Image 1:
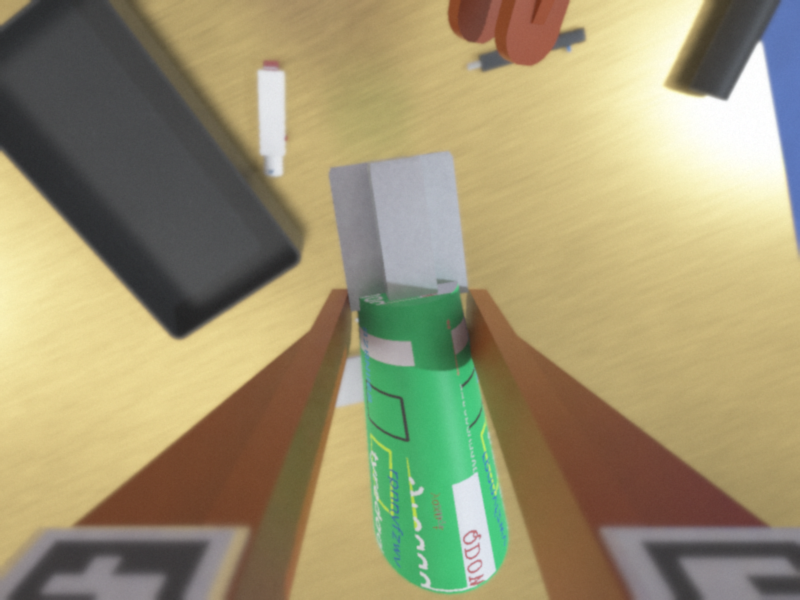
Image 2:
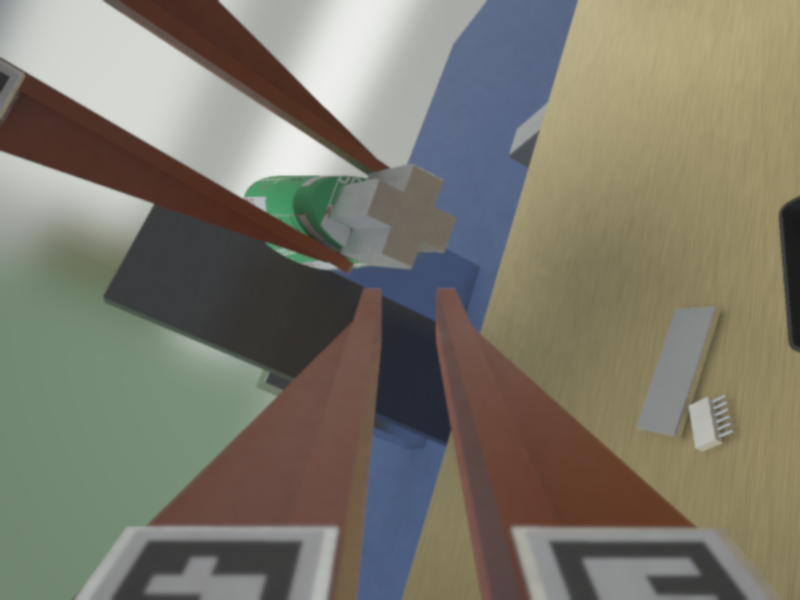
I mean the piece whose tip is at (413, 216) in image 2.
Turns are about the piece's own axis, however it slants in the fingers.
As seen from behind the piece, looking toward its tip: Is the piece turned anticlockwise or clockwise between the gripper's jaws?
clockwise
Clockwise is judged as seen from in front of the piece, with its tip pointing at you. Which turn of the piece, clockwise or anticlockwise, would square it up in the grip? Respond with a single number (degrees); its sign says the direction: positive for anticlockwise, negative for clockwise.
-7.4
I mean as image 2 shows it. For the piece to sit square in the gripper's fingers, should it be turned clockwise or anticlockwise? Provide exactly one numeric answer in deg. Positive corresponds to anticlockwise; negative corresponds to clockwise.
-7.4
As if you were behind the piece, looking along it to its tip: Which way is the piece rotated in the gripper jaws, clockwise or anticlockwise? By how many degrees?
clockwise, 7.4°
